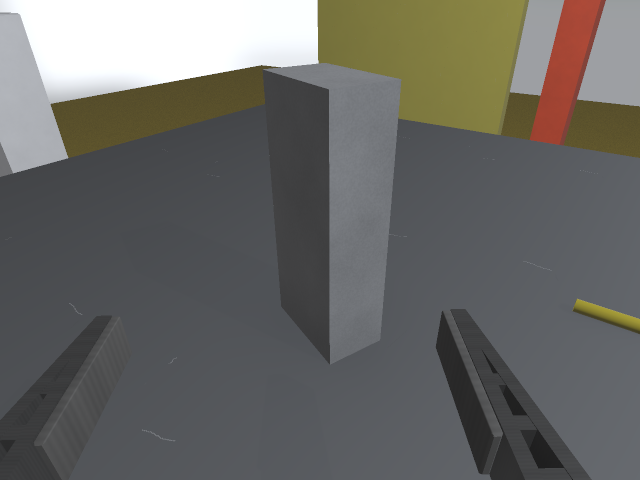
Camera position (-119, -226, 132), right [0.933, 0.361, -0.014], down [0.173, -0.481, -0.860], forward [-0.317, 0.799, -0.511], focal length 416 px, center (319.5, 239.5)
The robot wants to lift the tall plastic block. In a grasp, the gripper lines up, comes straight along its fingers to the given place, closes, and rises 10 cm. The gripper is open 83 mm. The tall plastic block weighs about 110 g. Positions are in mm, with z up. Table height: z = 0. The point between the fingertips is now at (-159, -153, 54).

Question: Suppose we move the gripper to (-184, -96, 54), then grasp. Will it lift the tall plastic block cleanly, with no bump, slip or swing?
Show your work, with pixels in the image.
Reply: Open fingertips: (182, 225) and (392, 221)
Their height above the table: 54 mm
Way in: clear.
The fingers overlap it by 23 mm from their tips.
Width at the pads: 28 mm
Once gripped, the pads press on it head-on.
Weight: about 110 g
Center of mass: (327, 219)
The pads can hold that.
Answer: Yes.

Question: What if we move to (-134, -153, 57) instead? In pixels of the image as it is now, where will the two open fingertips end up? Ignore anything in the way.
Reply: (205, 350) and (544, 344)
